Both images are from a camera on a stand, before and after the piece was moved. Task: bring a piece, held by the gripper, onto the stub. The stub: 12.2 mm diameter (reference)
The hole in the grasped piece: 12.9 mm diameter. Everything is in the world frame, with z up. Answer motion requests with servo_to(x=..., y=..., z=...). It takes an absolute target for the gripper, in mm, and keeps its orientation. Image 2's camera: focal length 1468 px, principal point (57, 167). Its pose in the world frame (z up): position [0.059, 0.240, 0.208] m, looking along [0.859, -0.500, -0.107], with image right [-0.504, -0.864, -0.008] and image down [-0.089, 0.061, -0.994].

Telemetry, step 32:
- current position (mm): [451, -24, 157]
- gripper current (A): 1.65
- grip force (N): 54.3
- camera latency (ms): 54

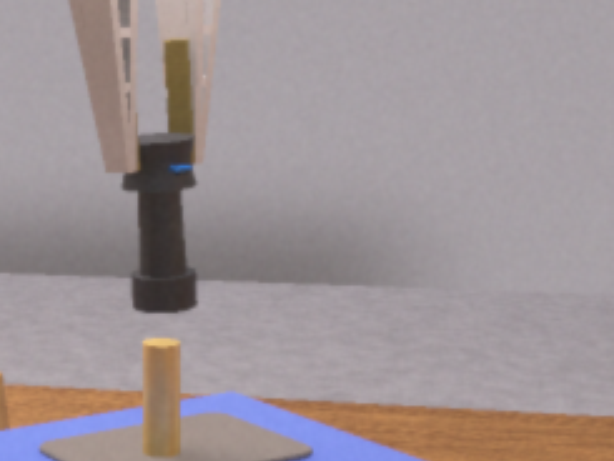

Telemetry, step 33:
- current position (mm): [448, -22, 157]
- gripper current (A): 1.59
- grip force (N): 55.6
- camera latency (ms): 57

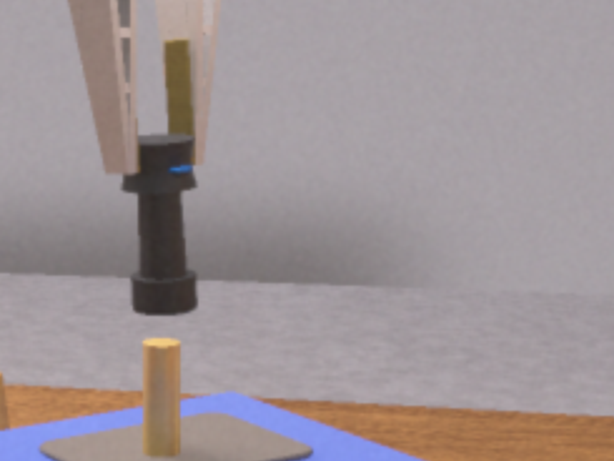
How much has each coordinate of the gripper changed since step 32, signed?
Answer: [-3, 2, 0]
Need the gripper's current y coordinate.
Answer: -22
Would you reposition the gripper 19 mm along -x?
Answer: servo_to(x=429, y=-22, z=157)
